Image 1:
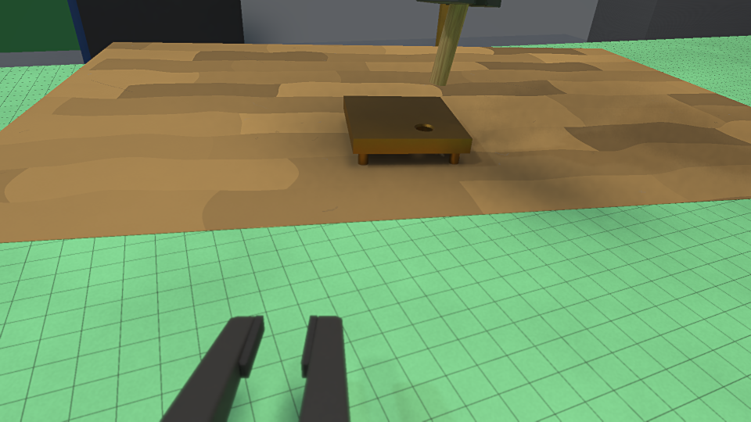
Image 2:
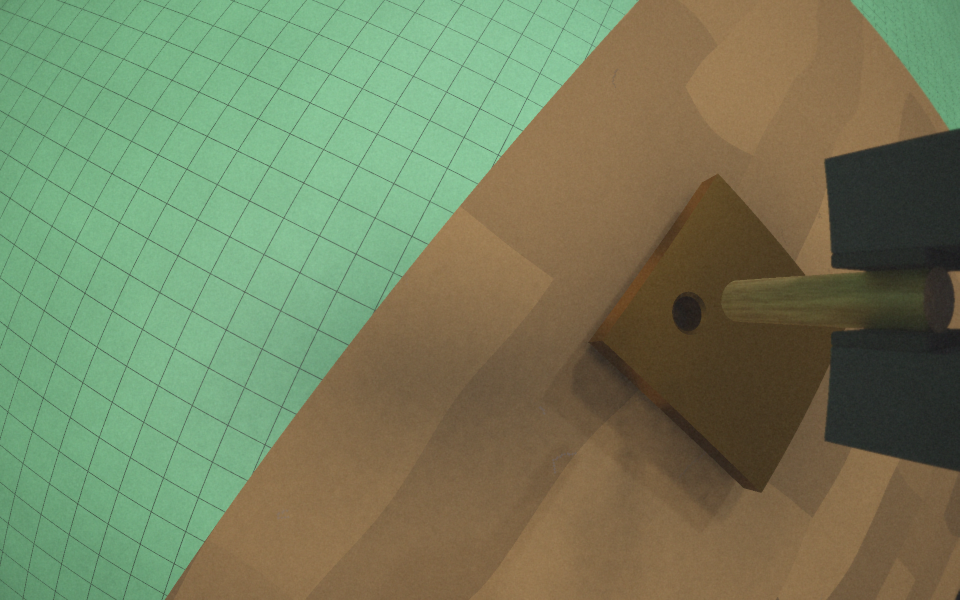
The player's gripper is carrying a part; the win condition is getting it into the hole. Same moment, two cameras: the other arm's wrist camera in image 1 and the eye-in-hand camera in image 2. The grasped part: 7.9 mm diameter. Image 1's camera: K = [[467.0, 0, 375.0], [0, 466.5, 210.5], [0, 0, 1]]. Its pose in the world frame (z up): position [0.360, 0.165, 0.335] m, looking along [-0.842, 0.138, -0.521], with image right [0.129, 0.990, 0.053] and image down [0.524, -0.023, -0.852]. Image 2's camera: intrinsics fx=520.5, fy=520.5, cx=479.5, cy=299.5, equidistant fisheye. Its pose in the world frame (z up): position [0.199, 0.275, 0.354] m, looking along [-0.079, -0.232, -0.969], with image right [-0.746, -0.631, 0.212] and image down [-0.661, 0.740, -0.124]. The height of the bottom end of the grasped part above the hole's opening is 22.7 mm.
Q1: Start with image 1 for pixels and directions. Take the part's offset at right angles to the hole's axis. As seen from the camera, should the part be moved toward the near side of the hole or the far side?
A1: far

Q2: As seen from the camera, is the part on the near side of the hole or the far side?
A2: near

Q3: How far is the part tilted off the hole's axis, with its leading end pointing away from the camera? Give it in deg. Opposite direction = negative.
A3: -3

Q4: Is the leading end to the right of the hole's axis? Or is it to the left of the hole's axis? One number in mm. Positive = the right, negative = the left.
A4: +4

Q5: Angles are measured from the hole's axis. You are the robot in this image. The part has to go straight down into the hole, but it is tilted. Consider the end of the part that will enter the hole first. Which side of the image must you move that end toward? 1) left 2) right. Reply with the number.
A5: 2

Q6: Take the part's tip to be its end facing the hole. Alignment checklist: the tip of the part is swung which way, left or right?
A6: left

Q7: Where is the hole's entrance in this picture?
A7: [424, 127]

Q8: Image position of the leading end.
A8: [437, 83]

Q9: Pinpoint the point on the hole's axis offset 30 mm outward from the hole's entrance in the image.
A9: [431, 64]

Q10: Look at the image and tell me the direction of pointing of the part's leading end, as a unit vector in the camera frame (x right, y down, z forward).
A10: [-0.21, 0.85, 0.49]

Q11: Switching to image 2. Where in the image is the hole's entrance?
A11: [689, 313]

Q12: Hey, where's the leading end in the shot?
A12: [737, 301]

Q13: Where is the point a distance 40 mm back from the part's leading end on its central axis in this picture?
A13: [900, 299]

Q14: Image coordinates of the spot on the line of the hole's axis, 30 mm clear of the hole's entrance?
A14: [779, 296]

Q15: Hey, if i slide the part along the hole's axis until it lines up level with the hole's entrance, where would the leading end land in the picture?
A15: [675, 313]

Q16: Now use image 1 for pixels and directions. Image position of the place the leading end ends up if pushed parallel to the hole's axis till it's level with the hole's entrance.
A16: [431, 130]

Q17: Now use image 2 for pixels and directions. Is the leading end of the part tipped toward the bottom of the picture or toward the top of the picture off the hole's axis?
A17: Up

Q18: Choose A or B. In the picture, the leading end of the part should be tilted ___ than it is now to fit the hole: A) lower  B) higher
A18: A
